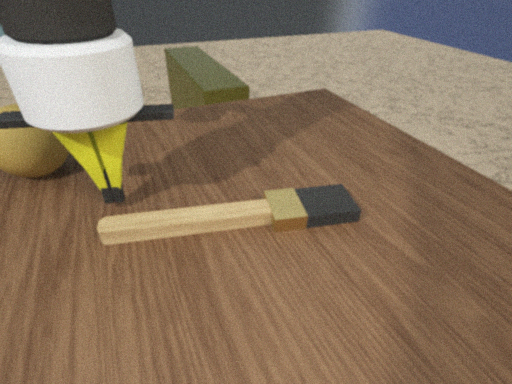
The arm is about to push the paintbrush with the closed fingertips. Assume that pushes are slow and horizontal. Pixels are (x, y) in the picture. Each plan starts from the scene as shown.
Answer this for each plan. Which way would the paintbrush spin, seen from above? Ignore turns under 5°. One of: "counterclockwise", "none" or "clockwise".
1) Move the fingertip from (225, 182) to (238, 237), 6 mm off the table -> counterclockwise
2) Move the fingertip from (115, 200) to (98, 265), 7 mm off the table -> counterclockwise
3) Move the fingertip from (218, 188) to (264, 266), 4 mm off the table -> counterclockwise
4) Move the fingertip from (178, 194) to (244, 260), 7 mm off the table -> counterclockwise
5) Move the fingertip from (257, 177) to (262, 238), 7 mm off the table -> clockwise
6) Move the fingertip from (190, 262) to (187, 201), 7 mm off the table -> clockwise
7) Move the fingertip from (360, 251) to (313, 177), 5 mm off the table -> counterclockwise
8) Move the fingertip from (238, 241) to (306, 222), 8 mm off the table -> none
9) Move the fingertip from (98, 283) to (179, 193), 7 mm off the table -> clockwise
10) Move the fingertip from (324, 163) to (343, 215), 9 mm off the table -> clockwise
